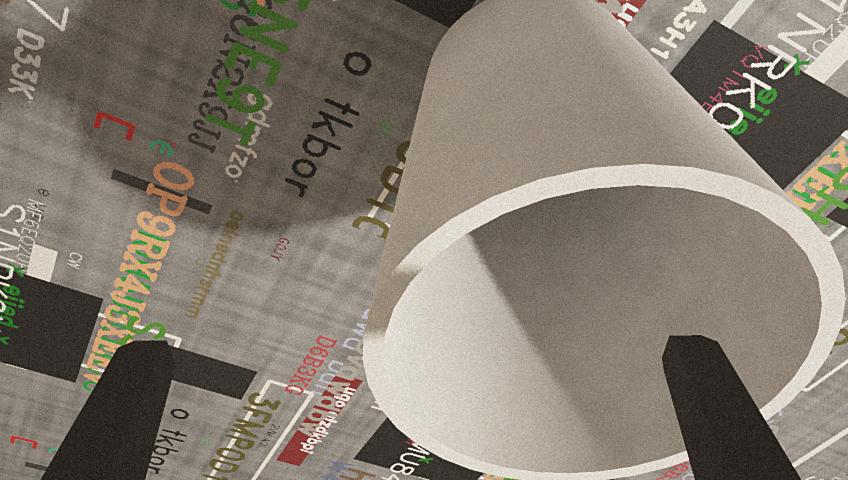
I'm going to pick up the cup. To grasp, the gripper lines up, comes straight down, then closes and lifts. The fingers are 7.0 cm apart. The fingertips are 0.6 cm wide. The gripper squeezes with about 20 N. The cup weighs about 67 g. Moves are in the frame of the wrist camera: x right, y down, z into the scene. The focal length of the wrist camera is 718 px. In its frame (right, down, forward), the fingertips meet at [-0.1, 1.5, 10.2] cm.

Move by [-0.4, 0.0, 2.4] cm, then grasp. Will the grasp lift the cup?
Yes.

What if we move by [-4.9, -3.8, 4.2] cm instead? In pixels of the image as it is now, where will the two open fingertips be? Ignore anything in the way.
[1, 130] and [351, 127]

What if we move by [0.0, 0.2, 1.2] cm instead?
[198, 351] and [639, 347]

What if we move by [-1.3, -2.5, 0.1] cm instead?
[80, 177] and [568, 173]

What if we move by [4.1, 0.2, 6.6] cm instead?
[448, 316] and [748, 313]

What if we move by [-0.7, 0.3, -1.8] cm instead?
[59, 398] and [660, 391]
